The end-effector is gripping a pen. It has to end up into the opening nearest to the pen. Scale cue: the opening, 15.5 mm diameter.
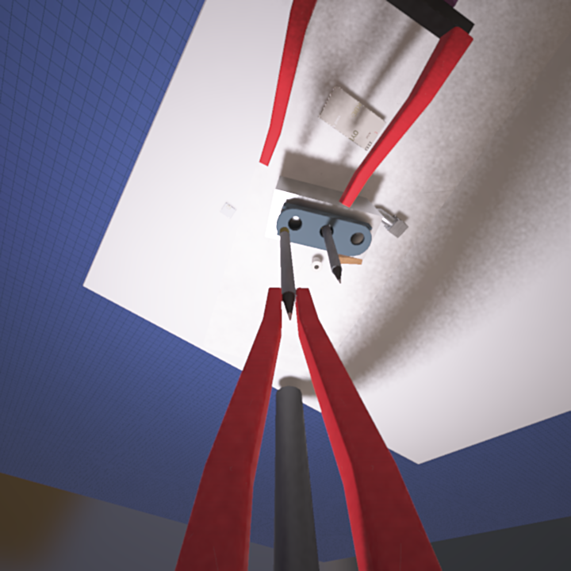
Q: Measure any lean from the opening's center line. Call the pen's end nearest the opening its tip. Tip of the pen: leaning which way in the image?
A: Left
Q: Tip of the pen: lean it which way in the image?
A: Right
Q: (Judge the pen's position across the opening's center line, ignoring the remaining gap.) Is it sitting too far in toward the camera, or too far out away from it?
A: Too far in toward the camera
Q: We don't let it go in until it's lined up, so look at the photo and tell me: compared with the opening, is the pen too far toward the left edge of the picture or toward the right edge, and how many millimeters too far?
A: Toward the left edge, 10.1 mm
